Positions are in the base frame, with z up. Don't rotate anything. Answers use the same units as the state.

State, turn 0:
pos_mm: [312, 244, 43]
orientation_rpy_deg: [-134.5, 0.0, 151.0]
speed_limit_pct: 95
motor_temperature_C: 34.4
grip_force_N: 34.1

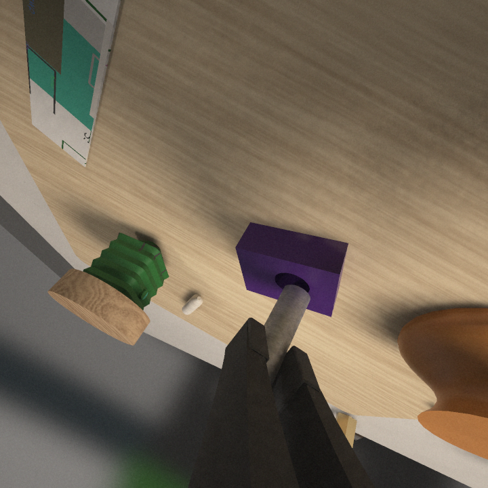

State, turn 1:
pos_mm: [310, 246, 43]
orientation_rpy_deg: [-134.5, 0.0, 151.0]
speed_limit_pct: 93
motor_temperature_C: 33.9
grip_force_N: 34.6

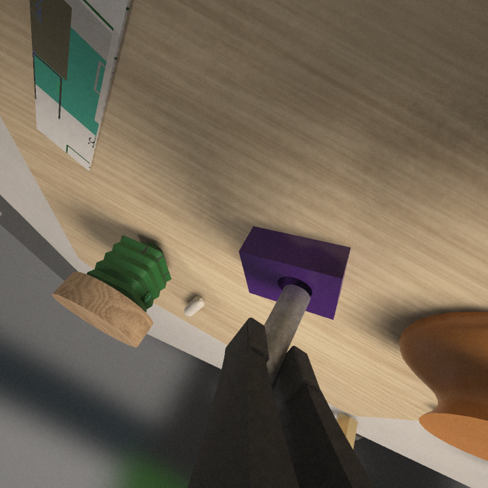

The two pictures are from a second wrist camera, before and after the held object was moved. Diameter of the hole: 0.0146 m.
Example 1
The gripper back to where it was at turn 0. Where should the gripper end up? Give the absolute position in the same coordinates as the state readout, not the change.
[312, 244, 43]

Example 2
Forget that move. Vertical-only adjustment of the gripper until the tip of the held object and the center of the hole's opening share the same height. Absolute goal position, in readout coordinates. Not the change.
[310, 246, 41]

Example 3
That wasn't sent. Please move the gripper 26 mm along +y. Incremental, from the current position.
[0, 26, 0]

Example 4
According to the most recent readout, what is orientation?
[-134.5, 0.0, 151.0]
